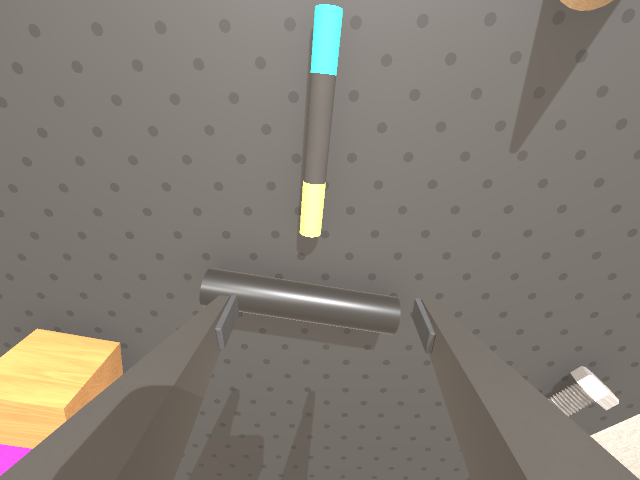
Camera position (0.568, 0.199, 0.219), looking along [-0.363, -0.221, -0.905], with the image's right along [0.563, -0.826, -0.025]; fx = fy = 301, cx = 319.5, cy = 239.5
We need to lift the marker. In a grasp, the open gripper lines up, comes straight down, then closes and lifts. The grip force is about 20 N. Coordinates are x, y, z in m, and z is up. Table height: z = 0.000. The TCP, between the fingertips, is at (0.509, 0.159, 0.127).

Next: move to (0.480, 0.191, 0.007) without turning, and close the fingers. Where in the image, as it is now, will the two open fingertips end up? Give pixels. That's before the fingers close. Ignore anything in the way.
(226, 211) and (313, 212)

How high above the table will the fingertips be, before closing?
0.007 m

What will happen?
A finger hits the marker on the way in.
